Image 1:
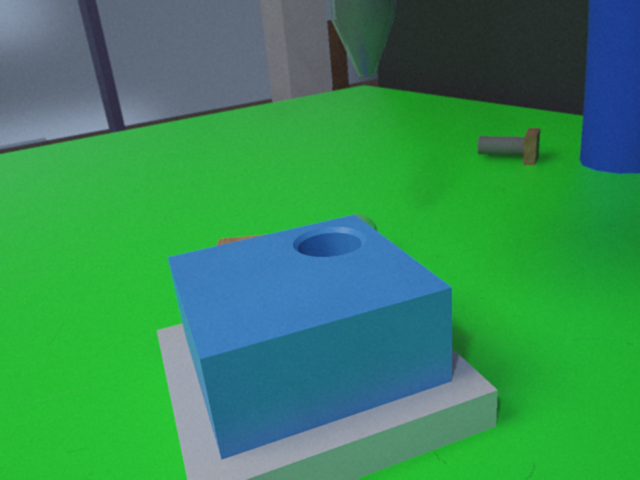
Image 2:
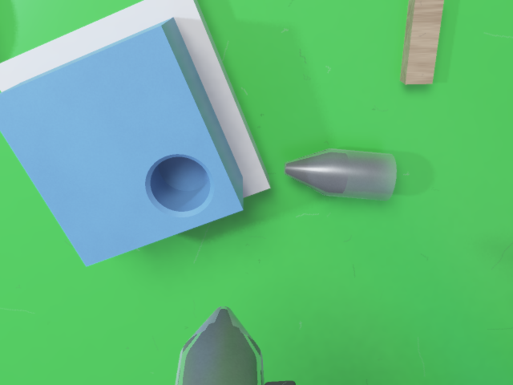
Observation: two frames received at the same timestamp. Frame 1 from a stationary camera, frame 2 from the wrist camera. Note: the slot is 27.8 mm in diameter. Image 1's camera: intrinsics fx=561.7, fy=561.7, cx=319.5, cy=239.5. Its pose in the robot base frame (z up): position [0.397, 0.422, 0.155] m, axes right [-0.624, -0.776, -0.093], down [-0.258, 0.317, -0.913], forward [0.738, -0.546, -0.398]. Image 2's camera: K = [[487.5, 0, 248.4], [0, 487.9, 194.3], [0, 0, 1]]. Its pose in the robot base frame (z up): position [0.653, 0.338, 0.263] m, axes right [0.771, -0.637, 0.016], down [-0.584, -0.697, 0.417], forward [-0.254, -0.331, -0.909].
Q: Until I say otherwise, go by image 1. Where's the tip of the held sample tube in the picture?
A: [366, 76]
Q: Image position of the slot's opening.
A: [329, 241]
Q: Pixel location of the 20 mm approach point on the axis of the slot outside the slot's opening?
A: [325, 197]
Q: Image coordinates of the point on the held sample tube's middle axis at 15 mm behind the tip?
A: [364, 38]
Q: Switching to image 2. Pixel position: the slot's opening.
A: [179, 186]
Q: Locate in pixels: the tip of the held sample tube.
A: [223, 313]
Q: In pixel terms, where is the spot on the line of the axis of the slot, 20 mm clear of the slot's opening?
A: [174, 205]
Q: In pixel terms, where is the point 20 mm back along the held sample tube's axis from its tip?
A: [221, 353]
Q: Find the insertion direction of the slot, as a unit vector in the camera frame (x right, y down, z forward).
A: [-0.02, -0.42, 0.91]
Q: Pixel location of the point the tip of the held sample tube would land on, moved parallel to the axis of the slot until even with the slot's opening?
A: [227, 227]
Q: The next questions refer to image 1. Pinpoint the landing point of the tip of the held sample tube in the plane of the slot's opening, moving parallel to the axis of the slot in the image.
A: [375, 218]
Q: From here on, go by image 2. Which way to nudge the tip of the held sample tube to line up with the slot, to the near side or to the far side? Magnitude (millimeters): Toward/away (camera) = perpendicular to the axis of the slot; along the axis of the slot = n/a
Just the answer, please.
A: 17.4 mm to the near side
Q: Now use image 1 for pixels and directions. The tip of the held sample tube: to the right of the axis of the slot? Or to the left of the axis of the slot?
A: Right
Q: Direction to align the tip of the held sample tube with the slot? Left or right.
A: Left
